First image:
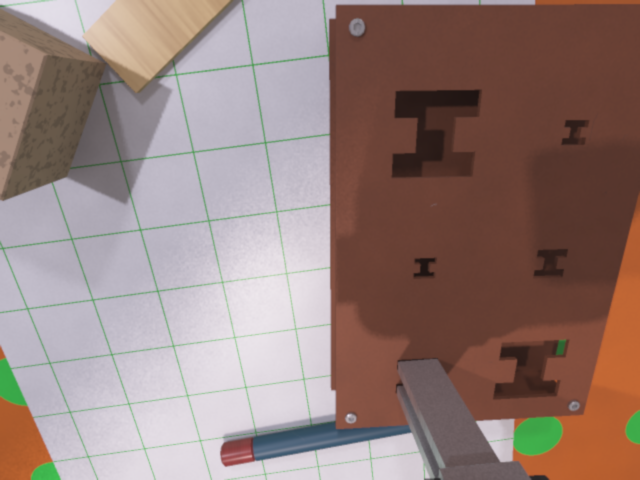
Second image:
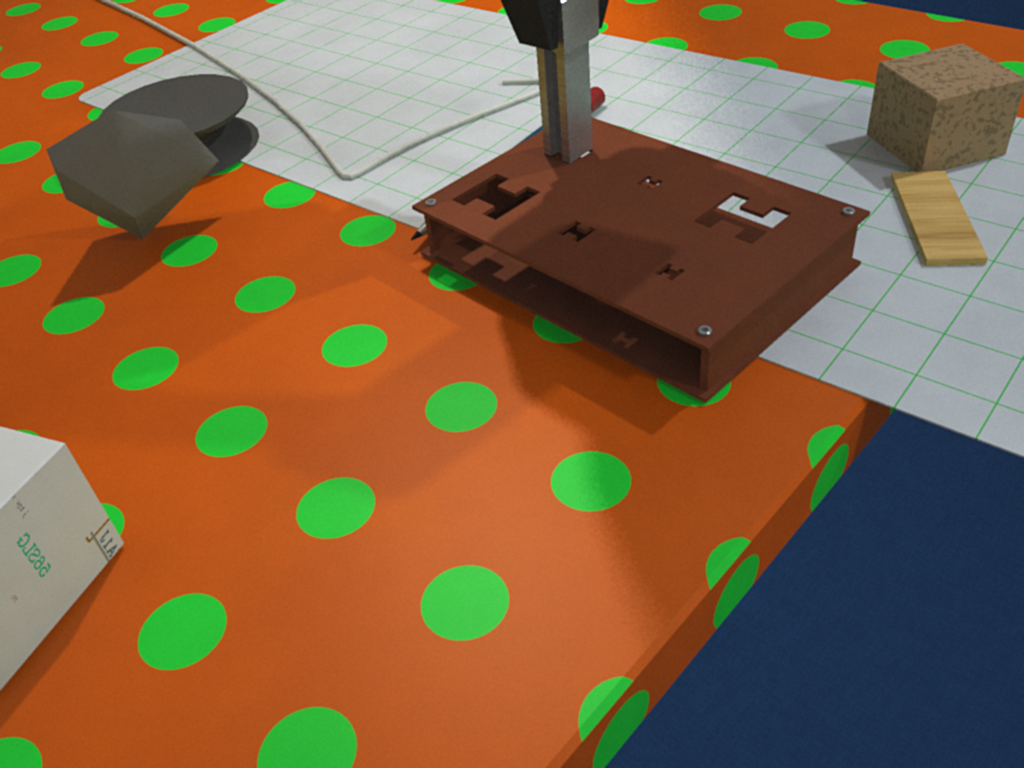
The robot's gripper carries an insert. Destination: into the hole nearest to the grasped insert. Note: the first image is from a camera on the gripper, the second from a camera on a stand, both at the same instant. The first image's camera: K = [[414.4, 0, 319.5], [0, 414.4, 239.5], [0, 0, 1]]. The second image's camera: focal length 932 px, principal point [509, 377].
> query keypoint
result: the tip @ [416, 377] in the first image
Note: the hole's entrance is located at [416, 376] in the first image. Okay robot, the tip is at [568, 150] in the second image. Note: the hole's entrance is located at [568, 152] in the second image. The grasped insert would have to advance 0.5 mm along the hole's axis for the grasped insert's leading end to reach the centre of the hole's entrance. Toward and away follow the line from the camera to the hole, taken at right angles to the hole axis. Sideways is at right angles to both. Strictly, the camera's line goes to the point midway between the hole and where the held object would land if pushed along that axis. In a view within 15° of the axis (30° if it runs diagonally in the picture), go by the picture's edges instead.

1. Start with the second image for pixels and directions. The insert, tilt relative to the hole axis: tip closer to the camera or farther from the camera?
farther
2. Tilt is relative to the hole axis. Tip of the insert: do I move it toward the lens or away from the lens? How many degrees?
Toward the lens, 2°
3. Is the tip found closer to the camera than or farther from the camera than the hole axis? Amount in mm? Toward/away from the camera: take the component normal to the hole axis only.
0 mm
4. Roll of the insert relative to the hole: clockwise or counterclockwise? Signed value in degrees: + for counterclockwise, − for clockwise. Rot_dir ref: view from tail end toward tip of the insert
1
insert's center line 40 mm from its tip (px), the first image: [462, 468]
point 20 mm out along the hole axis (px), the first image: [434, 416]
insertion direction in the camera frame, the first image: [-0.06, -0.33, 0.94]
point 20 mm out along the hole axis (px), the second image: [565, 107]
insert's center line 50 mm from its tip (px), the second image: [561, 33]
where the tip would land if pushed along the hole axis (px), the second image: [568, 152]
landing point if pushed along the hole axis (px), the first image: [416, 376]
